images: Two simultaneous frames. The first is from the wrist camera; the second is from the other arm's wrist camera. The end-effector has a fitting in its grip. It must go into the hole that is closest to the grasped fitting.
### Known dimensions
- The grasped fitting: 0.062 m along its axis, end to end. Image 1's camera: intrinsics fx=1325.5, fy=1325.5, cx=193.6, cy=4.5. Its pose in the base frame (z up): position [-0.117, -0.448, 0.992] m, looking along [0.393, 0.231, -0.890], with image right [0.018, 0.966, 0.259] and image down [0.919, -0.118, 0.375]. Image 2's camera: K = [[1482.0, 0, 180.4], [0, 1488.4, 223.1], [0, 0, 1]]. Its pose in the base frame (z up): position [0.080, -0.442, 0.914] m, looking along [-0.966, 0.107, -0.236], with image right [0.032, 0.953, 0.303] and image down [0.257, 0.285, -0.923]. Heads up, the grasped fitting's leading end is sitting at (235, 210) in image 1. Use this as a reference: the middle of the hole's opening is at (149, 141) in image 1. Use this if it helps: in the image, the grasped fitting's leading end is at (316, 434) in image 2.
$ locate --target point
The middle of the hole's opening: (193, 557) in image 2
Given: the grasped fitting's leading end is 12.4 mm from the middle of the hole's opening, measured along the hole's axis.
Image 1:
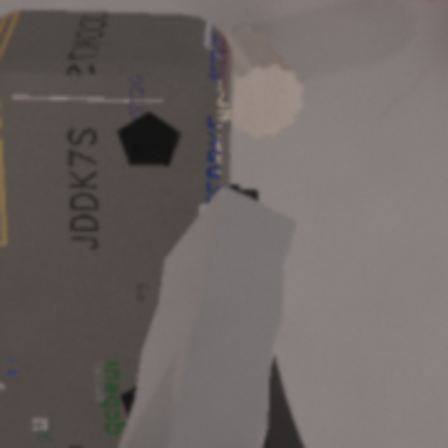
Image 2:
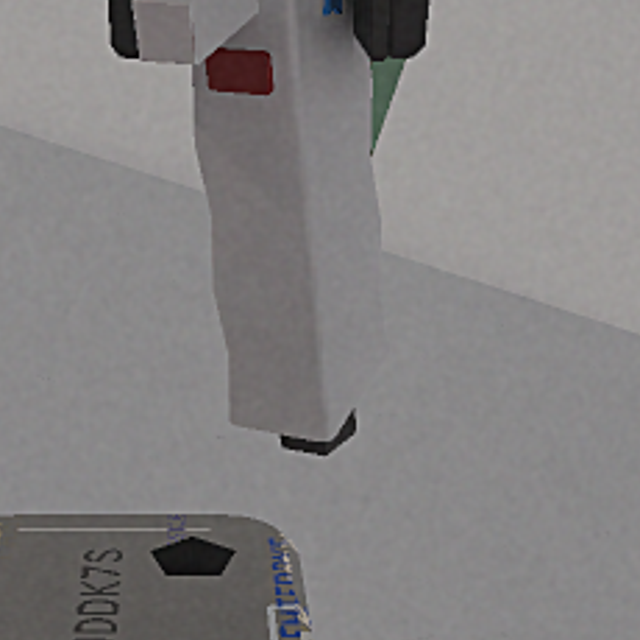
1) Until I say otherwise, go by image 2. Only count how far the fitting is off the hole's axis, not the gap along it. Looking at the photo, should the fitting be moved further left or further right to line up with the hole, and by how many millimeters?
Further left, 11 mm
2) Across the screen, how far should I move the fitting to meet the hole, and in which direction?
11 mm to the left
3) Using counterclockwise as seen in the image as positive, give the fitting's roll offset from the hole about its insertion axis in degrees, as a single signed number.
-27.4
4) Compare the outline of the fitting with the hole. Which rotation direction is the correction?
Counterclockwise
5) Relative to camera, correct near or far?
Far
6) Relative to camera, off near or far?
Near
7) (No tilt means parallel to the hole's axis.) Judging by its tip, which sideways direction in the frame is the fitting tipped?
Right
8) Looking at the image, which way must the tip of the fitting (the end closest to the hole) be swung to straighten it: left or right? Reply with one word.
left
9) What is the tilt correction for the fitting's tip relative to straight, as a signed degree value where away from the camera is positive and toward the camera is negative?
-13.2°
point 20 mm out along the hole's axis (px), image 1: (134, 233)
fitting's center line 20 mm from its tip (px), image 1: (207, 352)
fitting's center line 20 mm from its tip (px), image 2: (297, 230)
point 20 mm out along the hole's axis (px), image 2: (193, 344)
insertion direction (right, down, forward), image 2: [0.00, 0.97, 0.26]
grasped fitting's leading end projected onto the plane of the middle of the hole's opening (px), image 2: (312, 564)
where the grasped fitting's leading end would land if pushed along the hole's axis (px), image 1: (237, 154)
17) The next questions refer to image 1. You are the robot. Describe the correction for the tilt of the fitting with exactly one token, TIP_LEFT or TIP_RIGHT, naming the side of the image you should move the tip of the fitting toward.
TIP_LEFT
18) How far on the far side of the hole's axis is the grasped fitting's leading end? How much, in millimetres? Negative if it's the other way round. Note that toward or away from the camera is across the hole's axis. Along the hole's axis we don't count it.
+1
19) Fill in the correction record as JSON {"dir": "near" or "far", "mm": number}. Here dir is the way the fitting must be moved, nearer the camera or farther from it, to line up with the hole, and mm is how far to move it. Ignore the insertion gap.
{"dir": "near", "mm": 1}
